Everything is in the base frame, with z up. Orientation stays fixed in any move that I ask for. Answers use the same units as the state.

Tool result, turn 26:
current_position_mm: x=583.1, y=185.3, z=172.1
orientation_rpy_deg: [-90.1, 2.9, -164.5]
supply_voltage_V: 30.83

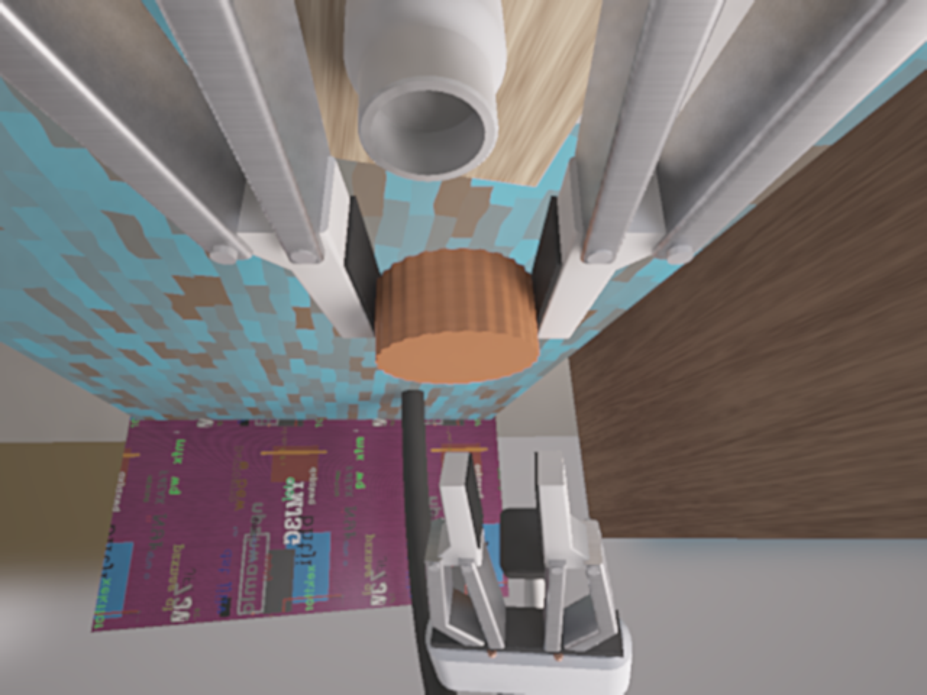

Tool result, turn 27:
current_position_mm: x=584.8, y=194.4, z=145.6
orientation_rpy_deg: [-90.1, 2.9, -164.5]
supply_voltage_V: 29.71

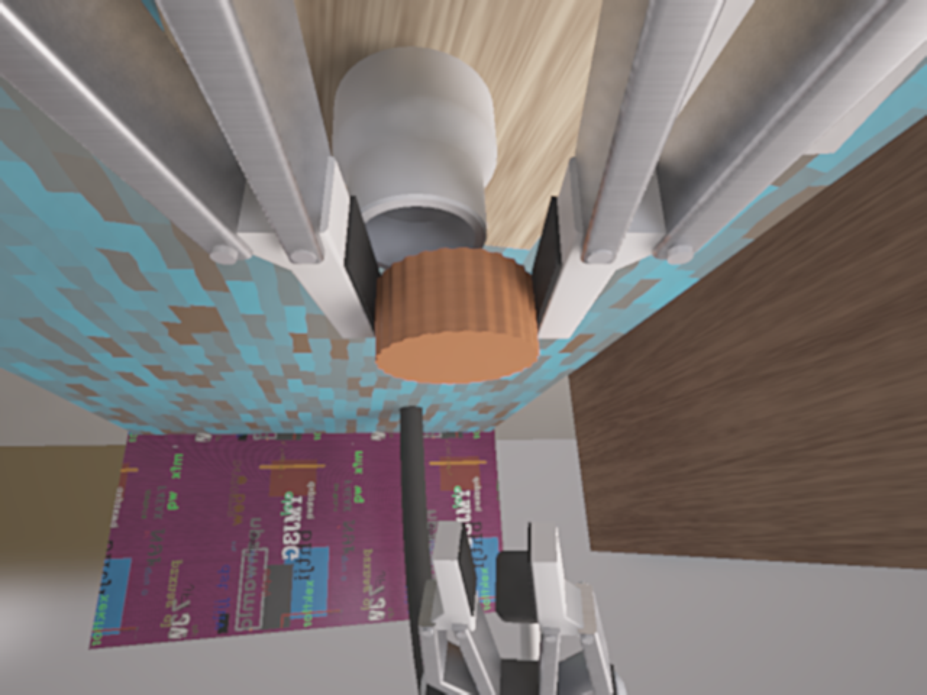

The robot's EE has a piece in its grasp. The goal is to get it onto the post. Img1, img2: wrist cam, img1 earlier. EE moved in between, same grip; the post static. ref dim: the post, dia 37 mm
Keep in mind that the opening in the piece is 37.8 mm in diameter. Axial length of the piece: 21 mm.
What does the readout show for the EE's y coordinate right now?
194.4 mm
